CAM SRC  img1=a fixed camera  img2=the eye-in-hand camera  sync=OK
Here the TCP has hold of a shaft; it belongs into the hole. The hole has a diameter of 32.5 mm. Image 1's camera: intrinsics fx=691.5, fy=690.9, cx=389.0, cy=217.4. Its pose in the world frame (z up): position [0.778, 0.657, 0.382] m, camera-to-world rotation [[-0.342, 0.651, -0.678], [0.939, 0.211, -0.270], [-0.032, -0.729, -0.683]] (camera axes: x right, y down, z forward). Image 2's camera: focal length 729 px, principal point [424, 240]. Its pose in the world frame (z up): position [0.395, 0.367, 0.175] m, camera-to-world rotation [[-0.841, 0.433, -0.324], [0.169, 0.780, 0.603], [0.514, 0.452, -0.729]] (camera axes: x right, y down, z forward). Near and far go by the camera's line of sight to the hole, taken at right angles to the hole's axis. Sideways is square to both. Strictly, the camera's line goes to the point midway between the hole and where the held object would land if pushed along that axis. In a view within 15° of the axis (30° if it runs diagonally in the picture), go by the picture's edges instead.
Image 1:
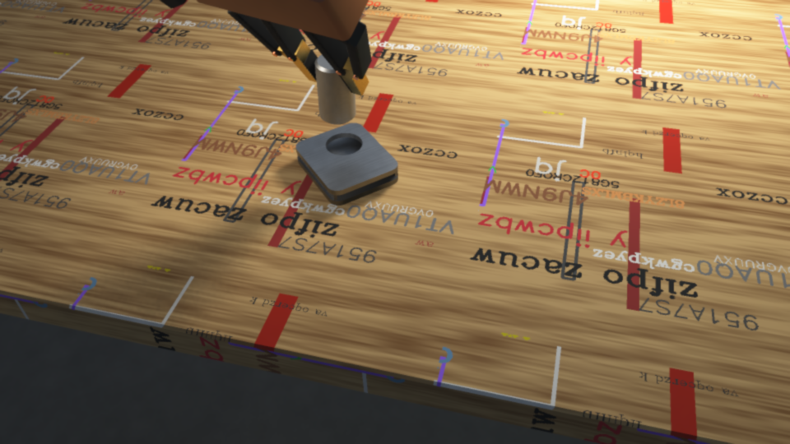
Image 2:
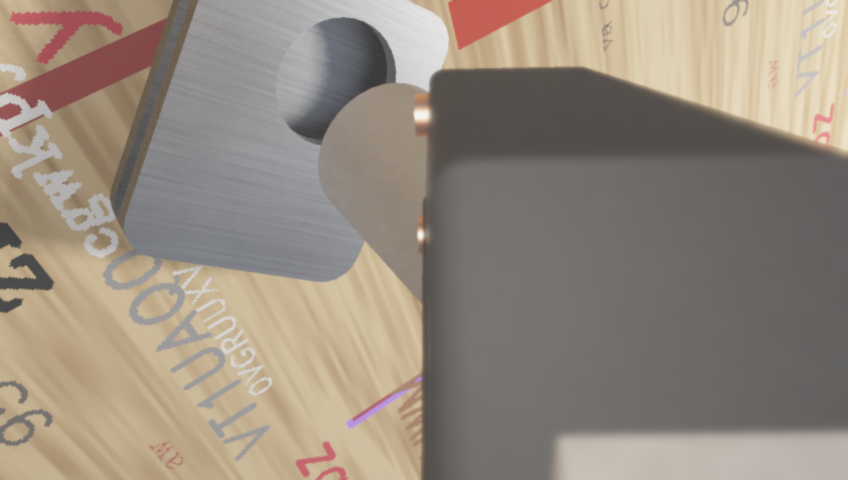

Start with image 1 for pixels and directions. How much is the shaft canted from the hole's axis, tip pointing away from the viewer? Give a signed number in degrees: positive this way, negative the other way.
2.3
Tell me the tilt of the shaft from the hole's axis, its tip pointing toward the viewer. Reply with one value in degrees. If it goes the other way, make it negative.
-2.3
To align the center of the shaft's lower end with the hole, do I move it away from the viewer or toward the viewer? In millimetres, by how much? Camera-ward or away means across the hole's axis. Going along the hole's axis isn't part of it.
Away, 7 mm
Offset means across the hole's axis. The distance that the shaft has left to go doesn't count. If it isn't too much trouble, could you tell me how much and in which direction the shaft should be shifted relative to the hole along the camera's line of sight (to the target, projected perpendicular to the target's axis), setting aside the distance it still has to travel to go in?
7 mm away from the camera
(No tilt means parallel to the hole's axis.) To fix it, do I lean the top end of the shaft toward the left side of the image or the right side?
Left side
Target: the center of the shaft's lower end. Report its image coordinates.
[337, 114]
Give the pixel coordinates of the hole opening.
[344, 143]
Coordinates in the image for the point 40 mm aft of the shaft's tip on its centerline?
[335, 74]
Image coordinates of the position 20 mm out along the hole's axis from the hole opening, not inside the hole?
[342, 125]
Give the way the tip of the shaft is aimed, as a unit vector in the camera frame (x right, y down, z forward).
[0.00, 0.70, 0.71]
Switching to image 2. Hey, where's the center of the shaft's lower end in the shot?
[381, 149]
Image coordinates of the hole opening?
[338, 84]
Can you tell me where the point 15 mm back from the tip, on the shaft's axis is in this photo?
[417, 181]
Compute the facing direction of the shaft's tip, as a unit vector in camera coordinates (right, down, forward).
[-0.50, -0.50, 0.71]
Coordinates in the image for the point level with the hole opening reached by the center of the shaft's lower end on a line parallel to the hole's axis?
[312, 96]
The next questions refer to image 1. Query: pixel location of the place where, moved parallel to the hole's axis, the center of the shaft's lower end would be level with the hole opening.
[341, 148]
